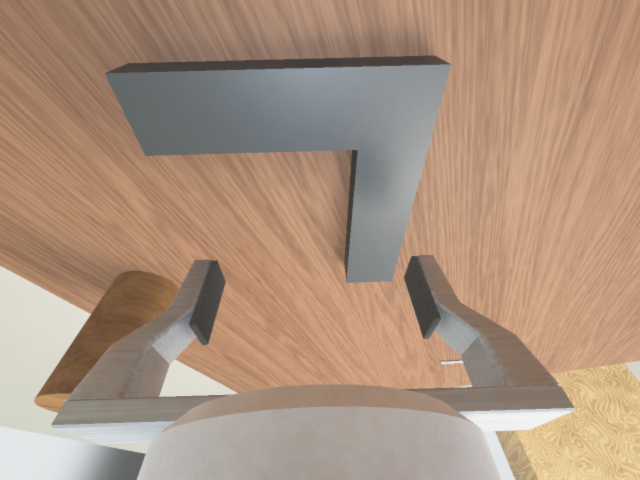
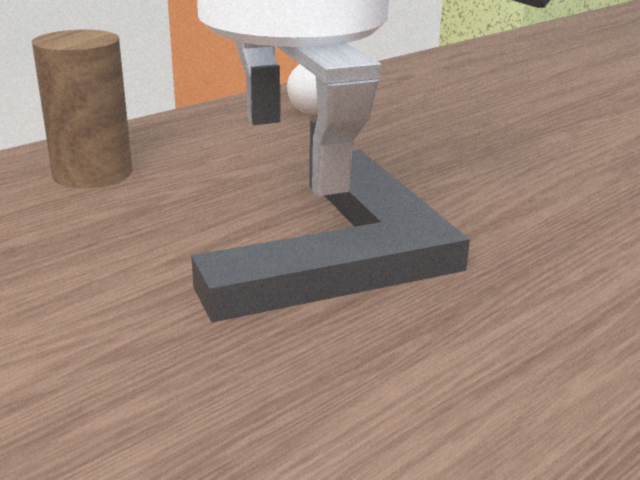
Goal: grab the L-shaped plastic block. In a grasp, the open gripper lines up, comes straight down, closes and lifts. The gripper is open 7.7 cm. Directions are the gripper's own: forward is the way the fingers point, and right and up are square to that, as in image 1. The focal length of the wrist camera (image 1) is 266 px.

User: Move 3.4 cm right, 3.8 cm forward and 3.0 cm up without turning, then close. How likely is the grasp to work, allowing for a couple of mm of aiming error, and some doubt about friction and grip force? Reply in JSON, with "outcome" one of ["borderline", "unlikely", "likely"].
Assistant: {"outcome": "borderline"}

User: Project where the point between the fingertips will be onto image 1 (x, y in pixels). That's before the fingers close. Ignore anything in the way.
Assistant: (390, 158)

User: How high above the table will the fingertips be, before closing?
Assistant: 1.1 cm

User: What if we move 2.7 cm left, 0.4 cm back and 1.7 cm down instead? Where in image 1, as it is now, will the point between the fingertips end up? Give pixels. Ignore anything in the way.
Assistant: (256, 302)

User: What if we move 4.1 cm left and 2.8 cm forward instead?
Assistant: (231, 226)
